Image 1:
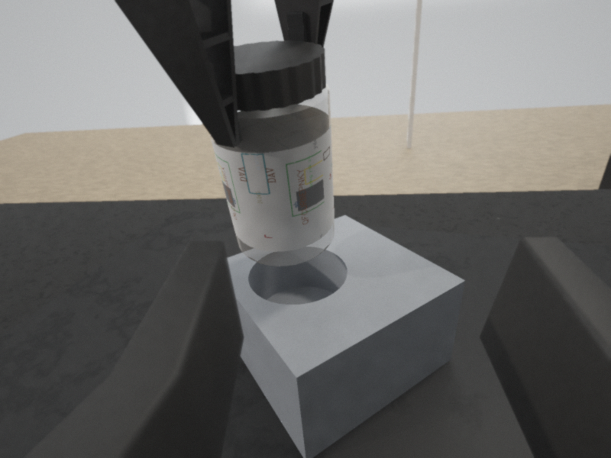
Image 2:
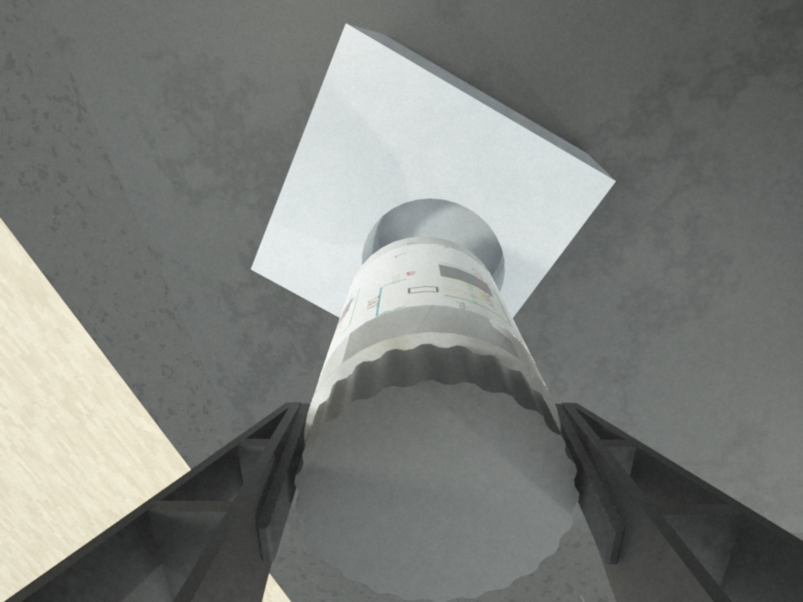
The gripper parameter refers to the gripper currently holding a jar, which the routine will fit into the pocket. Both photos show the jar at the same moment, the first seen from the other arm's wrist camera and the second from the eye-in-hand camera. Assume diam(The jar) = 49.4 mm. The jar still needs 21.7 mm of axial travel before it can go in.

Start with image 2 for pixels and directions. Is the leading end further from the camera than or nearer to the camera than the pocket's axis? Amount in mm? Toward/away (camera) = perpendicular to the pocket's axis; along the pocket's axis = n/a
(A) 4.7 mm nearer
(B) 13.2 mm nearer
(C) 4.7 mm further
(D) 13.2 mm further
C
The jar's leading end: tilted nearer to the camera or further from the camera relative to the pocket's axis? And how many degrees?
further, 6.9°
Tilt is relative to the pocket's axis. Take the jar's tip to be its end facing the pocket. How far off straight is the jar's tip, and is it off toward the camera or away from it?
6.9°, away from the camera
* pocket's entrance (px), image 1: (297, 271)
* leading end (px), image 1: (286, 234)
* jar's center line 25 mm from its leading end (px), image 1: (280, 194)
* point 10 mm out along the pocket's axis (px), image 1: (296, 256)
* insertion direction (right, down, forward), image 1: [0.07, 0.88, 0.47]
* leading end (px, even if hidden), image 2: (422, 307)
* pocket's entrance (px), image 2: (431, 269)
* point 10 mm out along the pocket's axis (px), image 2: (427, 280)
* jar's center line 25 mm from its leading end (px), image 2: (424, 341)
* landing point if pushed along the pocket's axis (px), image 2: (430, 281)
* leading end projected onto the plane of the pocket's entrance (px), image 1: (290, 269)
